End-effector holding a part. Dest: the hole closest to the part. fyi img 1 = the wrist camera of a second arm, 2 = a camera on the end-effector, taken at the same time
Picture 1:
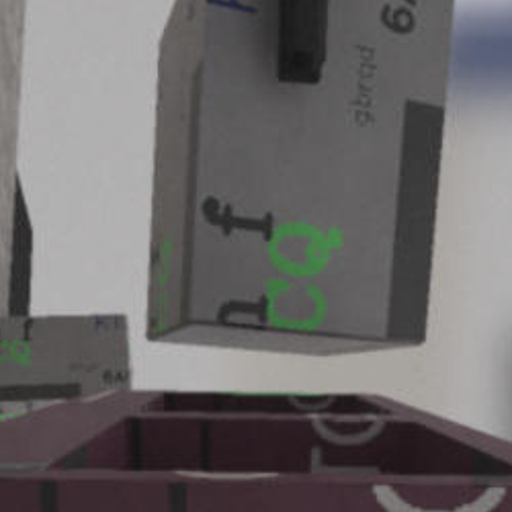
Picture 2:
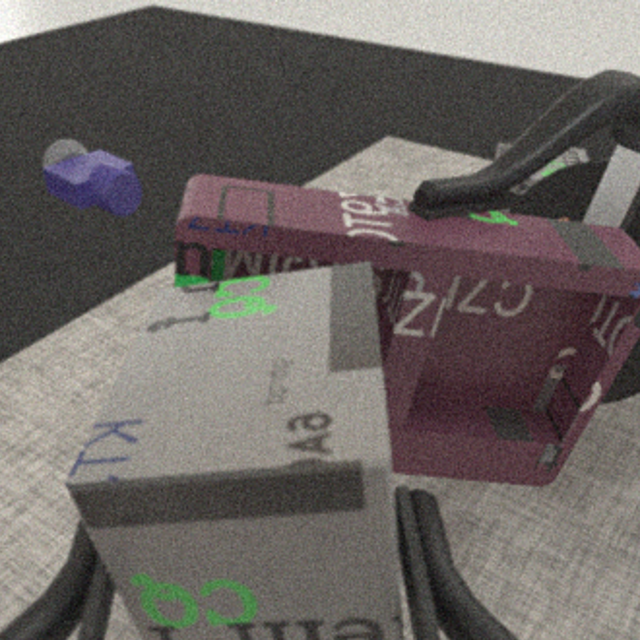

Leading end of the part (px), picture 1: (271, 343)
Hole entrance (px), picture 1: (263, 402)
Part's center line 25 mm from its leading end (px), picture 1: (278, 223)
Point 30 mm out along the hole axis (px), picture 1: (266, 254)
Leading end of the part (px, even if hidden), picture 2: (280, 366)
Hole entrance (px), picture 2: (297, 346)
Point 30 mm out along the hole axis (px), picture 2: (300, 419)
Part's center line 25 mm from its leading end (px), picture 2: (272, 427)
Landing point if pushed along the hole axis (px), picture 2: (279, 339)
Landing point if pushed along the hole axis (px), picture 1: (269, 400)
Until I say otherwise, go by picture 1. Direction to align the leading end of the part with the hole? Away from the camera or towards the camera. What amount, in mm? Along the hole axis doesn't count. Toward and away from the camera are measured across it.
4.7 mm towards
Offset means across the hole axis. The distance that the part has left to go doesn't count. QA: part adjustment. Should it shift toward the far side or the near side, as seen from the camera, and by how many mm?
Near side, 4.7 mm
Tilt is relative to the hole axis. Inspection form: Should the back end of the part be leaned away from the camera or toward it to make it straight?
The back end should be leaned 5° toward the camera.
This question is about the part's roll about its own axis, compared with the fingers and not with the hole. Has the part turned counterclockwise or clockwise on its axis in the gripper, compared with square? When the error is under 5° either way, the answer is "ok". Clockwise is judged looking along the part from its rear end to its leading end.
Counterclockwise
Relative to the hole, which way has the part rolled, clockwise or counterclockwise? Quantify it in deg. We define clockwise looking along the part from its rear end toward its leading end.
17° counterclockwise
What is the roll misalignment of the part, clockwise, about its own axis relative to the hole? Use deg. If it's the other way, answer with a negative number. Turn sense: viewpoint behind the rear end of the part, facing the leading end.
-17
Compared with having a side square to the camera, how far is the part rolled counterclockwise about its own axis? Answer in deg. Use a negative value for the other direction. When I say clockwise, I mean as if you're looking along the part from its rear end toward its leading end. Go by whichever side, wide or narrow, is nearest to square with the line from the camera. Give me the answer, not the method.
19
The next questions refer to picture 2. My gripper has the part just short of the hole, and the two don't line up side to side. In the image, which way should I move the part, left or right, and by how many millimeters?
Right, 4.3 mm
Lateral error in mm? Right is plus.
-4.3 mm
